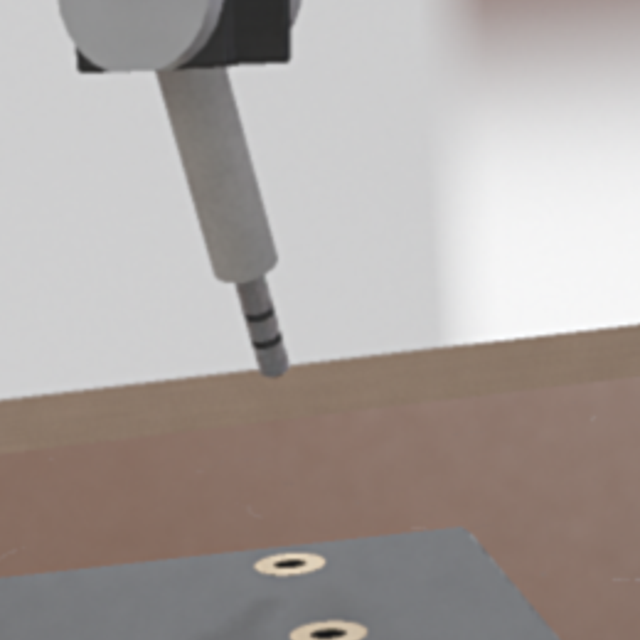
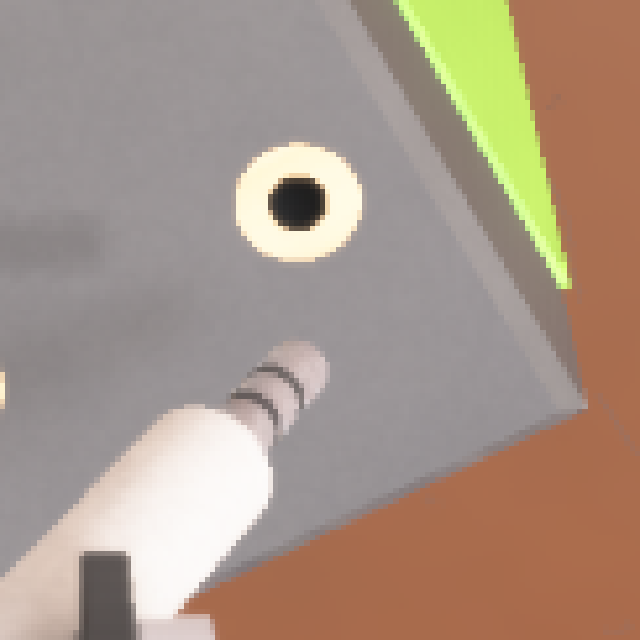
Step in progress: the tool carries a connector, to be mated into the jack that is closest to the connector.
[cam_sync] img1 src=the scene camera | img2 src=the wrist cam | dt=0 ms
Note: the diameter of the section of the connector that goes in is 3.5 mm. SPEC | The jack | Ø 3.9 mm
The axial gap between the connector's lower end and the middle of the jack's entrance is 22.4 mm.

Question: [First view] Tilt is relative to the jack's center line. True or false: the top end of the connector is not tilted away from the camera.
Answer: True

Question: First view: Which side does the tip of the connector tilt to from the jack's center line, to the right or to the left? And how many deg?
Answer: right, 10°

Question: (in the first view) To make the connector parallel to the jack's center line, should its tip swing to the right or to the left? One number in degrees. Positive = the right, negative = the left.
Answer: -10
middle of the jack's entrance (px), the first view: [290, 564]
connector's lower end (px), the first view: [275, 371]
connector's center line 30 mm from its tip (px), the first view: [209, 136]
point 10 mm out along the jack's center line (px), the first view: [283, 479]
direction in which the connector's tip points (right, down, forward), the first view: [0.29, 0.79, 0.54]
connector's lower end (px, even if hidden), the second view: [301, 364]
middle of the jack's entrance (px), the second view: [298, 203]
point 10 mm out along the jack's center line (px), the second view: [299, 270]
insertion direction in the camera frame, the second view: [0.10, -0.49, 0.87]
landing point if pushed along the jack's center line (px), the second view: [297, 204]
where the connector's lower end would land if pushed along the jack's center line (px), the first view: [290, 564]
